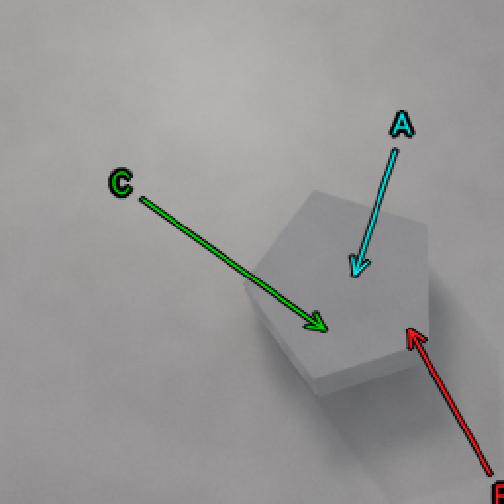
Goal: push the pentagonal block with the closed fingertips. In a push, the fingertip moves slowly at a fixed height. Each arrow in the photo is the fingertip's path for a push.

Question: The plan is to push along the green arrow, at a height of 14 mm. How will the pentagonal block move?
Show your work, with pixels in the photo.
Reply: The push goes from (142, 199) to (323, 329).
In the photo, it goes mostly right.
The center of mass is at (346, 296).
The push's line passes below the center of mass.
Pushing right, below the center of mass, turns it counterclockwise.
Answer: It slides, and turns counterclockwise by about 30° (seen from above).
